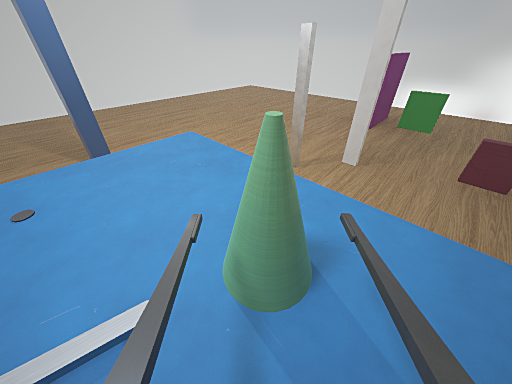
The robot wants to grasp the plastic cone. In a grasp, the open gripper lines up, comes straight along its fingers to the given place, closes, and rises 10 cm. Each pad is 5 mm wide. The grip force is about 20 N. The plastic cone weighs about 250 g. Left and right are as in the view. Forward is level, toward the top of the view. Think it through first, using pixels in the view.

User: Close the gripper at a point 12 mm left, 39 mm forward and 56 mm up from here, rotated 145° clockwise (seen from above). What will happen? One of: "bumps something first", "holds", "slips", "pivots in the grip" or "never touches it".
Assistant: Open fingertips: [184, 117] and [301, 97]
Their height above the table: 138 mm
Way in: clear.
Between the pads: nothing. They close 15 mm short of it.
Answer: never touches it
